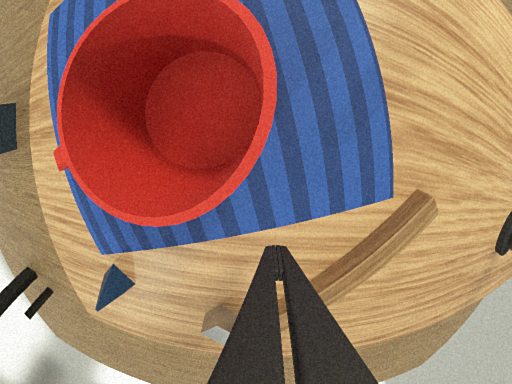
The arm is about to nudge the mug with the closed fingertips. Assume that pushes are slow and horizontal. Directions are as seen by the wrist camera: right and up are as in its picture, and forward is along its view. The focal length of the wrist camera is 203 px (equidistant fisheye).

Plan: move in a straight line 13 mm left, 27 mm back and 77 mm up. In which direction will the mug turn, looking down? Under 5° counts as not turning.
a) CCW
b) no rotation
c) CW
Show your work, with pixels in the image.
The push goes from (275, 249) to (247, 77).
In the image, it goes mostly up.
The center of mass is at (173, 110). Projected to the push's height, it's at (161, 108).
The push's line passes right of the center of mass.
Pushing up, right of the center of mass, turns it counterclockwise.
Answer: a

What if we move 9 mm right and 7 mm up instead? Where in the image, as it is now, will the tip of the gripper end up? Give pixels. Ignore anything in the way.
(292, 236)

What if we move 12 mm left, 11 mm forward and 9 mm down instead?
(252, 258)

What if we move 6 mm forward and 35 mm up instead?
(274, 181)

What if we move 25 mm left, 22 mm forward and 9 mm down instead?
(232, 253)

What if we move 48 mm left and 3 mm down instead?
(184, 252)

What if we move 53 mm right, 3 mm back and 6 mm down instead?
(368, 255)
